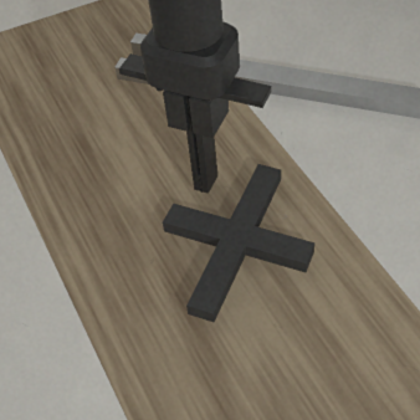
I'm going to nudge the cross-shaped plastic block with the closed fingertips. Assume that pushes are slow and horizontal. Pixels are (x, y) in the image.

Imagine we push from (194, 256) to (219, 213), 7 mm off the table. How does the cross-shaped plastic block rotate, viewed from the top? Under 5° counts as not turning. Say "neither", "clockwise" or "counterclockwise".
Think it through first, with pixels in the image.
In the image, it goes mostly up.
The center of mass is at (237, 237).
The push's line passes left of the center of mass.
Pushing up, left of the center of mass, turns it clockwise.
Answer: clockwise
